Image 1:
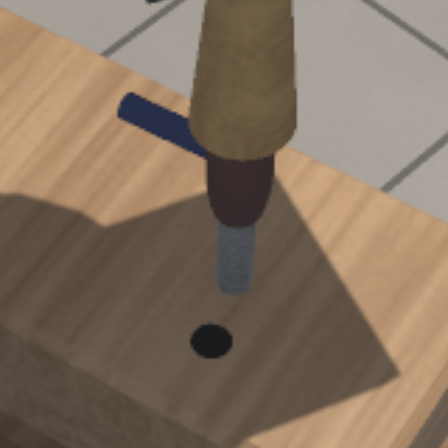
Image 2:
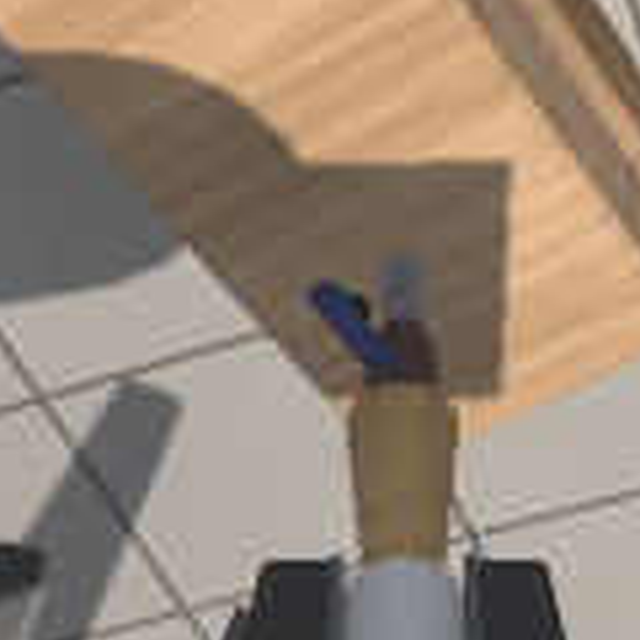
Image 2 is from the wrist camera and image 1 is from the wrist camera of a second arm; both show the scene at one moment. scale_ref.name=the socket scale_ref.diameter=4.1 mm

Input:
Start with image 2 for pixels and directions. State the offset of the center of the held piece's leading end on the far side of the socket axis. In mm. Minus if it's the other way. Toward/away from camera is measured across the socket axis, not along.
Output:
-5.5
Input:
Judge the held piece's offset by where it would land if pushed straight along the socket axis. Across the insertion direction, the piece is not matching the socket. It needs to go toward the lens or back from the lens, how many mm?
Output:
Back from the lens, 5.5 mm.
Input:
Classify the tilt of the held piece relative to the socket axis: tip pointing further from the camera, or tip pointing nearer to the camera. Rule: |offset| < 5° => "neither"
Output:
neither
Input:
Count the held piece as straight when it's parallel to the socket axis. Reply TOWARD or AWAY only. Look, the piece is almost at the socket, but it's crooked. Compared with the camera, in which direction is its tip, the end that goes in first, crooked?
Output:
AWAY
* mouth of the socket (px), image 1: [211, 341]
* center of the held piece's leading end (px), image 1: [233, 281]
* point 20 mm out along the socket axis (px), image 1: [219, 208]
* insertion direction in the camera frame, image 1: [0.00, 0.49, 0.87]
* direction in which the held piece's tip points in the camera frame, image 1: [0.01, 0.52, 0.85]
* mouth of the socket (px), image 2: [349, 310]
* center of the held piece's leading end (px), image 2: [401, 266]
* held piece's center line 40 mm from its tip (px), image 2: [403, 578]
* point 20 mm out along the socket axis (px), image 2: [344, 456]
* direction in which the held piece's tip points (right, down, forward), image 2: [-0.01, -0.63, 0.77]
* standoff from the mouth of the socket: 0.2 mm
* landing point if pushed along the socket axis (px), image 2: [401, 265]
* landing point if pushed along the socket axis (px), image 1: [233, 282]
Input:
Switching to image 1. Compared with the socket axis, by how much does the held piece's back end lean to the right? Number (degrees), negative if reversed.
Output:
-1
